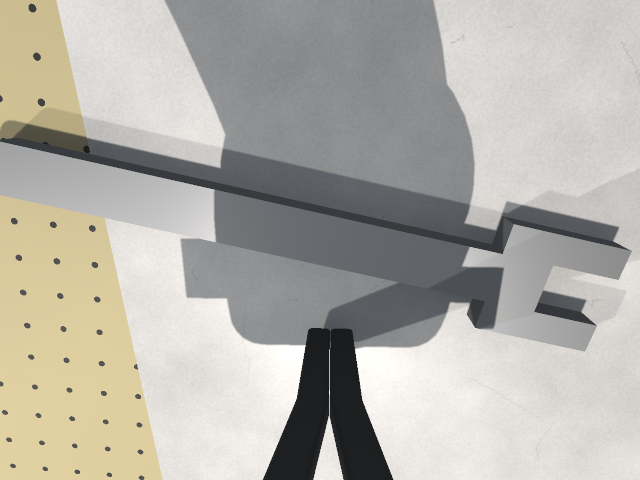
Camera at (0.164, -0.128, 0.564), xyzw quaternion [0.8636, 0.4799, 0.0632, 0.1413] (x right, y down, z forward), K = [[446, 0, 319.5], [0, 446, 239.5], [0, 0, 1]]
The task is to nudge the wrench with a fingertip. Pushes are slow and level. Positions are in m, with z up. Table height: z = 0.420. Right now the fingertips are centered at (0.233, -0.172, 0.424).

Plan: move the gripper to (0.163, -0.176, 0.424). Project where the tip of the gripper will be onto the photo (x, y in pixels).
(203, 179)

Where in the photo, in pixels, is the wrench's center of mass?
(333, 238)

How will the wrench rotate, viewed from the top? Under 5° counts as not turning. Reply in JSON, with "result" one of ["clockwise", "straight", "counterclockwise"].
{"result": "clockwise"}
